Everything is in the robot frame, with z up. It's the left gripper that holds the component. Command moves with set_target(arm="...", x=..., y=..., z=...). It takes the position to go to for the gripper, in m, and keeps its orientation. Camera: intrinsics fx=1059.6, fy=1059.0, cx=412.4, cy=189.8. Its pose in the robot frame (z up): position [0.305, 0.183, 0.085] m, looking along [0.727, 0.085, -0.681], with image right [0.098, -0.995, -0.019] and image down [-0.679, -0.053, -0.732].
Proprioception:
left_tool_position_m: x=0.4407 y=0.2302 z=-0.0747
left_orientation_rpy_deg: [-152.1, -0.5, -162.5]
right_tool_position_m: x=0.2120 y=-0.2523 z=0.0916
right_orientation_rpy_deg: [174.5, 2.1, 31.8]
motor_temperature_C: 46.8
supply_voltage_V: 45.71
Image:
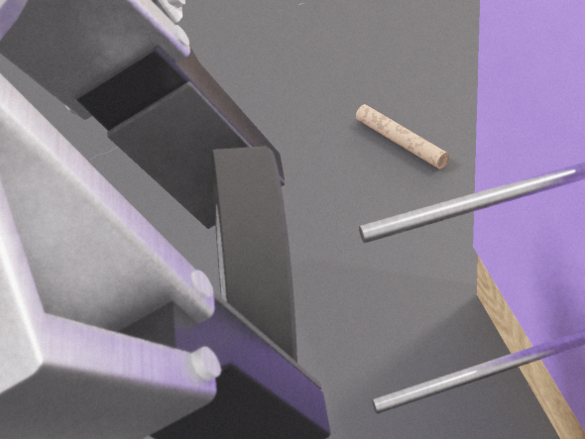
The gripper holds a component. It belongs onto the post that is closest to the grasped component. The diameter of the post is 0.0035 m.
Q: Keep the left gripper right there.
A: set_target(arm="left", x=0.4407, y=0.2302, z=-0.0747)
